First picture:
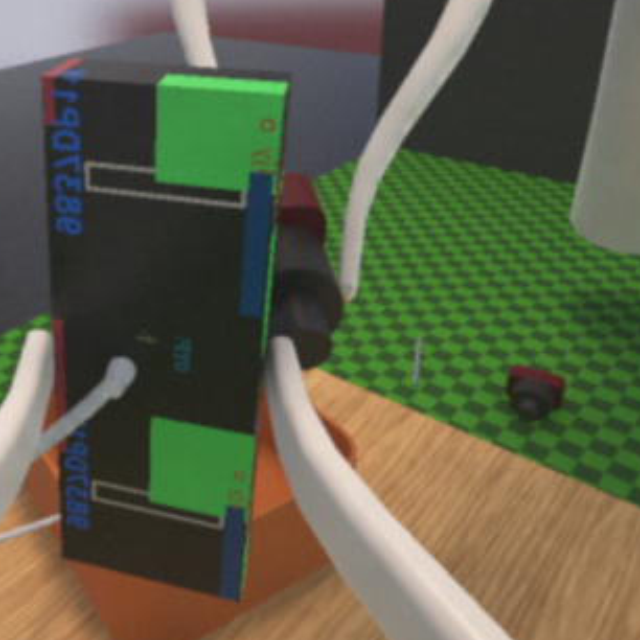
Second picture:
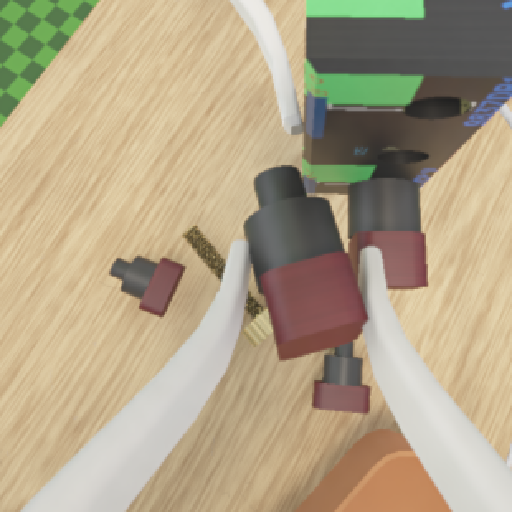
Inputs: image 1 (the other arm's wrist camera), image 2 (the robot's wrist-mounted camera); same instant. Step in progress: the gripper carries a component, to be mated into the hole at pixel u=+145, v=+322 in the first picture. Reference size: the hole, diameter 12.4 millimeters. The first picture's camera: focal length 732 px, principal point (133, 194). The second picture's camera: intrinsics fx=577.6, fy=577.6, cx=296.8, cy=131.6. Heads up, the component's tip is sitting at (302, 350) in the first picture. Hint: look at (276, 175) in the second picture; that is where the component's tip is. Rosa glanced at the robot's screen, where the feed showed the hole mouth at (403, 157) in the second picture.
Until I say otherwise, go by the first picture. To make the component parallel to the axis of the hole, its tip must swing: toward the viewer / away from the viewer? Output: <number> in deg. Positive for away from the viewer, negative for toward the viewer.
-7.0
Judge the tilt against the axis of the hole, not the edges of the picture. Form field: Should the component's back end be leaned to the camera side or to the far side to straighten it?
The back end should be leaned 7.0° to the far side.
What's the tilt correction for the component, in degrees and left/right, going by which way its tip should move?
17.8° left
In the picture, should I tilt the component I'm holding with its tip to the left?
Yes
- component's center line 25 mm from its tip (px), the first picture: (280, 270)
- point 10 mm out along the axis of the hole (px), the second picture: (404, 198)
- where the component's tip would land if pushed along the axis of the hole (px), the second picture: (276, 158)
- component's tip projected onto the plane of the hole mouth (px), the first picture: (301, 363)
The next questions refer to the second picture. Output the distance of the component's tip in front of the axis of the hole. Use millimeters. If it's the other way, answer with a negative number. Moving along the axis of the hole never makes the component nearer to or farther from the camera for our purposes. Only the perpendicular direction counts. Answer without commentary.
-1.5
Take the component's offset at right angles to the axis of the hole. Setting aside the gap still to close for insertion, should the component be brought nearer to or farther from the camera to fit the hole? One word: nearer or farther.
nearer
